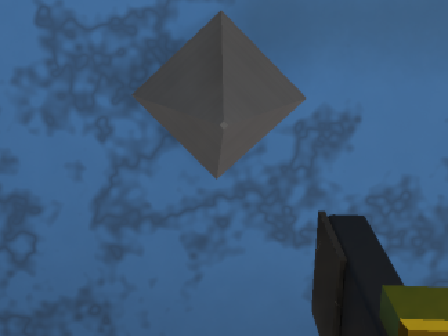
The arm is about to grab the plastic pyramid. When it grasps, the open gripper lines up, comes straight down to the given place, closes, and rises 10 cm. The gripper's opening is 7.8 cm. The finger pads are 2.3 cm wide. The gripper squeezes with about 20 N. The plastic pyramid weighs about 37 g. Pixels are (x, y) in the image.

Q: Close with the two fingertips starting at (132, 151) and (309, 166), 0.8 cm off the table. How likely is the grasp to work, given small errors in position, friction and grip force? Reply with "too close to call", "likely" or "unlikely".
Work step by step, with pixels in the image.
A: Way in: clear.
The fingers overlap it by 1.7 cm from their tips.
They meet a corner or a slope.
That's too steep for friction to hold.
Answer: unlikely
